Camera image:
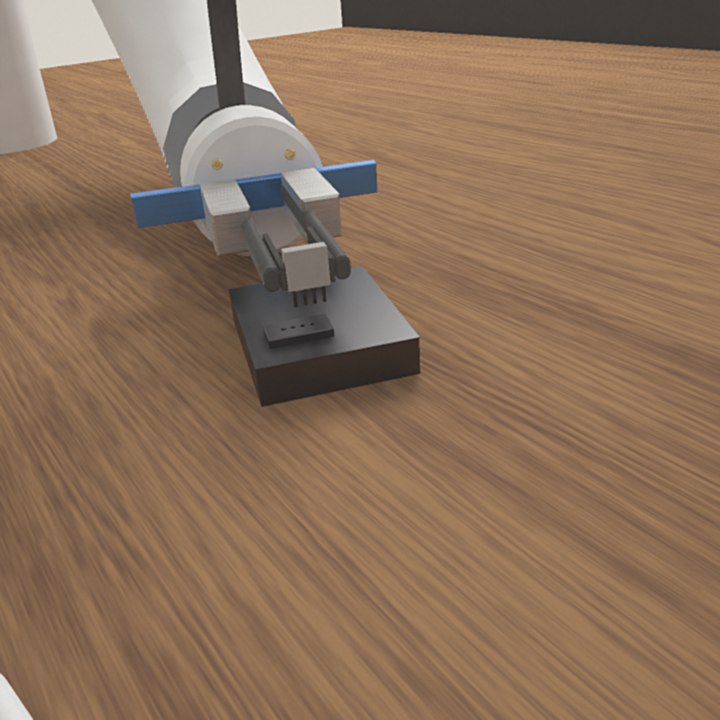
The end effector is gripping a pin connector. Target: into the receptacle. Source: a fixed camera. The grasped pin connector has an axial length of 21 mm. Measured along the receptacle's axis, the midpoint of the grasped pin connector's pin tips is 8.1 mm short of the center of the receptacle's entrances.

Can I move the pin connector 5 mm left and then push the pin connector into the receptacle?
Yes. It's already straight, so go ahead.
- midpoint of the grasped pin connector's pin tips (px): (310, 304)
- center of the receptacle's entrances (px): (297, 326)
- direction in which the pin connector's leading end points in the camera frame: [0.07, 0.88, 0.47]
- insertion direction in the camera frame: [0.06, 0.87, 0.50]
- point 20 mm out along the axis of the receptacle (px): (291, 274)
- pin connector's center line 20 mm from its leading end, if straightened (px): (304, 250)
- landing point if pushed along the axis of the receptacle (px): (312, 324)
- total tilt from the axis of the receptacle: 2°
